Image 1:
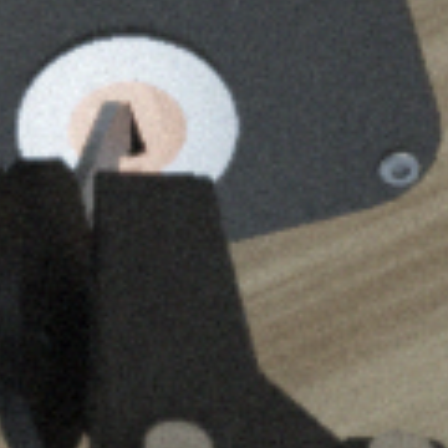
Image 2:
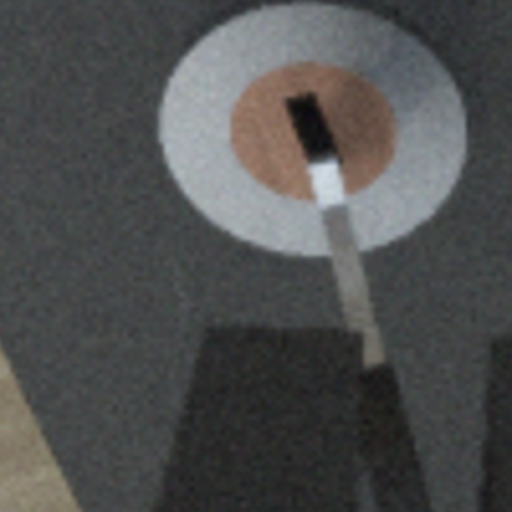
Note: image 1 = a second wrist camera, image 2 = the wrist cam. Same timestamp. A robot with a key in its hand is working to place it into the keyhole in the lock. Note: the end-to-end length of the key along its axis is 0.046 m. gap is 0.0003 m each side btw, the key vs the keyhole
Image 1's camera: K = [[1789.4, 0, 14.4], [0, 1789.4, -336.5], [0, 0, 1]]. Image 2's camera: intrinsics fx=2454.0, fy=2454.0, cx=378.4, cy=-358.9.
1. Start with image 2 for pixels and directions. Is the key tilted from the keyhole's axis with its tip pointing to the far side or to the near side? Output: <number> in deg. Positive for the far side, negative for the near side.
-8

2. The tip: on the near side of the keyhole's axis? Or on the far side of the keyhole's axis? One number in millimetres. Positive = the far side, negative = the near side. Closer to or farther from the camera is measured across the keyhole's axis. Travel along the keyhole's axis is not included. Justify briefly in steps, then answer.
Image 2: tip at (323, 162), keyhole at (313, 132)
Image 1: tip at (121, 115), keyhole at (127, 130)
Let g be the gap along the axis, d the offset away from image 2's camera, and s the offset to the right in image 2
s ≈ 0.9 mm
In image 2 it looks 2.0 mm out along the axis: 0.59 g + 0.8 d = 2.0
In image 1 it looks -1.5 mm out along the axis: 0.61 g - 0.78 d - 0.14 s = -1.5
Solving: g = 0.5 mm, d = 2.1 mm
Final answer: 2.1

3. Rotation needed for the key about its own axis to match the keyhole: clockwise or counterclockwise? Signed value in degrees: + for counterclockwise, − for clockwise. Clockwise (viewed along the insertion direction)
7

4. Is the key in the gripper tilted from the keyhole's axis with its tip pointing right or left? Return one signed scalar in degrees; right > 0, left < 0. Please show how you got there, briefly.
Tip at (323, 162)
20 mm back along its center line: (376, 384)
If it were straight, that would be at (304, 352)
The difference has a component of 75.5 px right
At about 15.45 px/mm, that's 75.5 / 15.45 = 4.9 mm
Its tail end leans asin(4.9 / 20) = 14° that way, so its tip points left
Final answer: -14

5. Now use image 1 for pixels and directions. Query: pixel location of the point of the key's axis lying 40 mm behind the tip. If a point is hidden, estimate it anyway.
(27, 349)

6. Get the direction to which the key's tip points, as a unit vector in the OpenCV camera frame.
[0.24, -0.22, 0.94]

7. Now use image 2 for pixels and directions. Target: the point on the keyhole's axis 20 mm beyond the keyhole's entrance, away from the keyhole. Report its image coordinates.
(293, 320)

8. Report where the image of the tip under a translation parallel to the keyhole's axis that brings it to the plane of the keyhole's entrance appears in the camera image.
(323, 158)

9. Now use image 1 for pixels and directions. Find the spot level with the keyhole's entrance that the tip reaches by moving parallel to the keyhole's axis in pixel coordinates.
(121, 112)

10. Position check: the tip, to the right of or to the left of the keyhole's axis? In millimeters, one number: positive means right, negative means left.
-0.5
